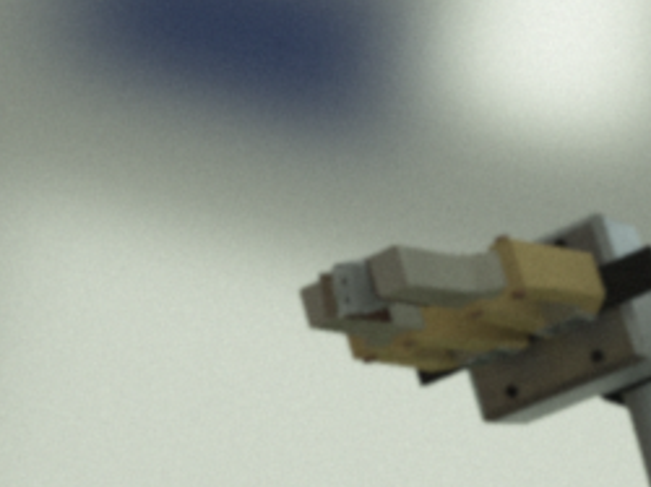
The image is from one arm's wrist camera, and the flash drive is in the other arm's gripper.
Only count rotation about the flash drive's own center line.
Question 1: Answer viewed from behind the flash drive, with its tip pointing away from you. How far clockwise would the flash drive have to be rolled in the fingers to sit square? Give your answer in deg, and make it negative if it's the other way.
16.9
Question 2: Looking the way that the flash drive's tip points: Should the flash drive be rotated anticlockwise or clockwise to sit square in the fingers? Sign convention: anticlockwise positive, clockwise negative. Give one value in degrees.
-16.9
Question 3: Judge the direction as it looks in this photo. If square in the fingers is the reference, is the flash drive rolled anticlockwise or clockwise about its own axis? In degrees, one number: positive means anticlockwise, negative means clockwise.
-16.9
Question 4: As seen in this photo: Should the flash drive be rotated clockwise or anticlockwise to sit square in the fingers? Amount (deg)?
16.9° anticlockwise
